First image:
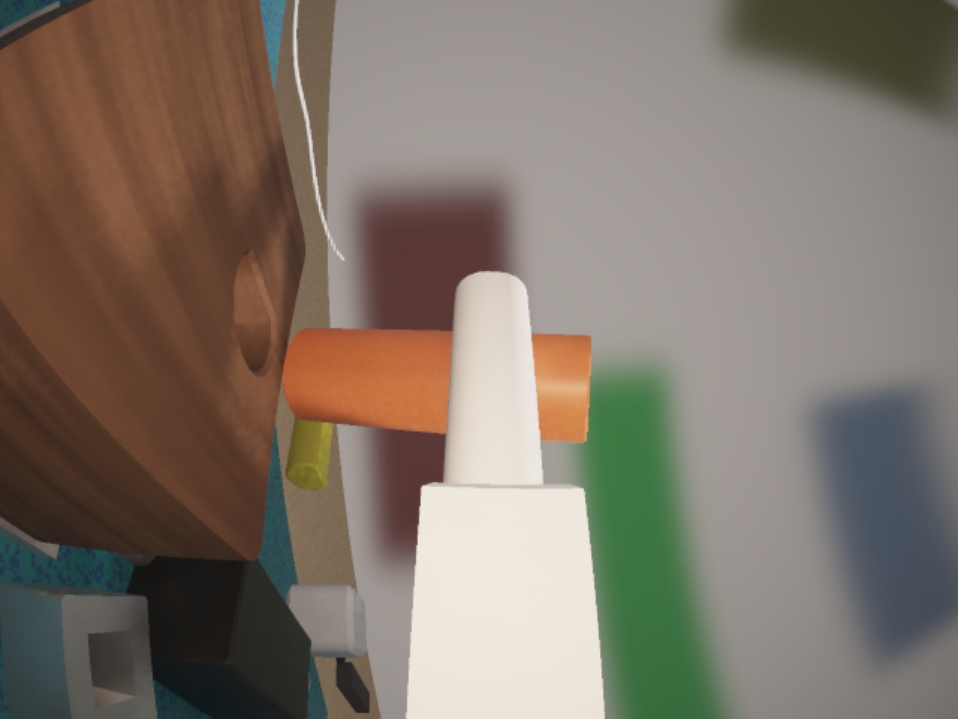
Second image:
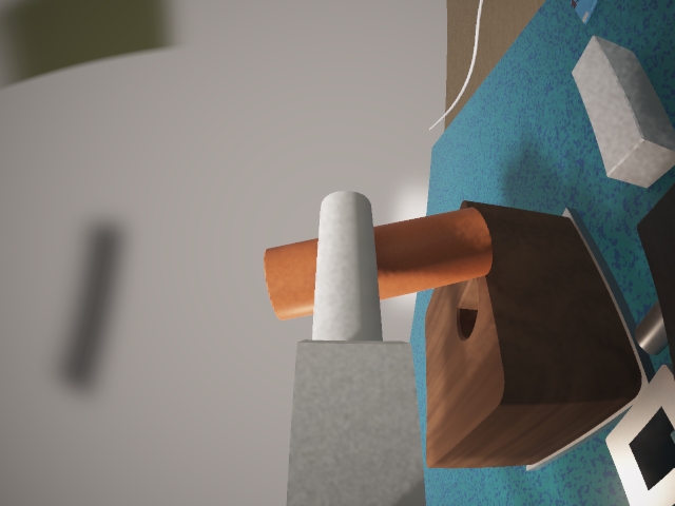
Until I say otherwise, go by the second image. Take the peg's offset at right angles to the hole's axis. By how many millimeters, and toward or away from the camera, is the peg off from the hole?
14 mm toward the camera.

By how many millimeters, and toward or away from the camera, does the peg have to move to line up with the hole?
14 mm away from the camera.

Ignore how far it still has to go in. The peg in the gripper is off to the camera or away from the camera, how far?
To the camera, 14 mm.

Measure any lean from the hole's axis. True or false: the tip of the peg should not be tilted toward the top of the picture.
True

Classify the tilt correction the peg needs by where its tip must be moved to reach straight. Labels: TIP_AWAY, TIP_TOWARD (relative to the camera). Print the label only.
TIP_TOWARD

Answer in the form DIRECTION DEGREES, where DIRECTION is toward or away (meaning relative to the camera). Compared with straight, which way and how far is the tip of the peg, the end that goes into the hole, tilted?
away 4.4

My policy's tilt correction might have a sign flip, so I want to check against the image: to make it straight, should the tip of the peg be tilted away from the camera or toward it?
The tip should be tilted toward the camera.

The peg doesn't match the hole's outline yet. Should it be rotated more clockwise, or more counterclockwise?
It should be rotated more counterclockwise.

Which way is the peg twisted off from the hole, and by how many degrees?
Clockwise, 4.1°

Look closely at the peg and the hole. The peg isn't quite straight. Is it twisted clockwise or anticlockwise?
clockwise

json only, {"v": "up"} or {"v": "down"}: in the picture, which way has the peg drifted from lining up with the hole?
{"v": "up"}

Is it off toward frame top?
Yes
